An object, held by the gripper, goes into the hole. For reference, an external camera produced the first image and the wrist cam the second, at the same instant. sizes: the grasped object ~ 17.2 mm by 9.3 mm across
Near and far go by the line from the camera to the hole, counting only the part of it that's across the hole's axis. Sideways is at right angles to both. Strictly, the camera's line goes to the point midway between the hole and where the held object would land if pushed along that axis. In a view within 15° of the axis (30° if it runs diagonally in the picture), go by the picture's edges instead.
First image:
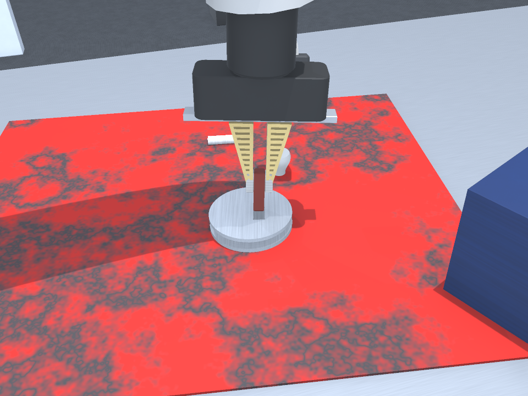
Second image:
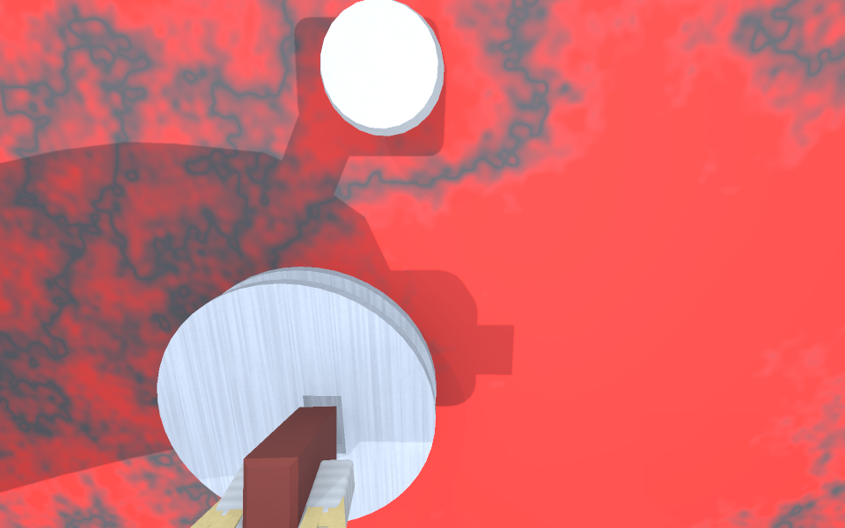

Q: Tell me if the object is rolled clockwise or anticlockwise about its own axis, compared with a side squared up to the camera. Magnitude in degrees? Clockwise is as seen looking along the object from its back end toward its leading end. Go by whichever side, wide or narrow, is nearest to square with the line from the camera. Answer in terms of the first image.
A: anticlockwise, 0.3°
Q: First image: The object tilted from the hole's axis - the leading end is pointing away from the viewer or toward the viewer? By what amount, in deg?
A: toward, 20.2°
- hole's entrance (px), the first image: [258, 213]
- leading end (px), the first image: [258, 208]
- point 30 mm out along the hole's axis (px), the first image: [257, 185]
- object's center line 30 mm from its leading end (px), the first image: [259, 175]
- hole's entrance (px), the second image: [324, 425]
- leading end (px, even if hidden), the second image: [318, 440]
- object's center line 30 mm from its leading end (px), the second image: [277, 500]
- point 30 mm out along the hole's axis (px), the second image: [281, 526]
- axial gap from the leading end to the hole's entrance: 5.4 mm
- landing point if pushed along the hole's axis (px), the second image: [324, 426]
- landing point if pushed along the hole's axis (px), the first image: [258, 213]
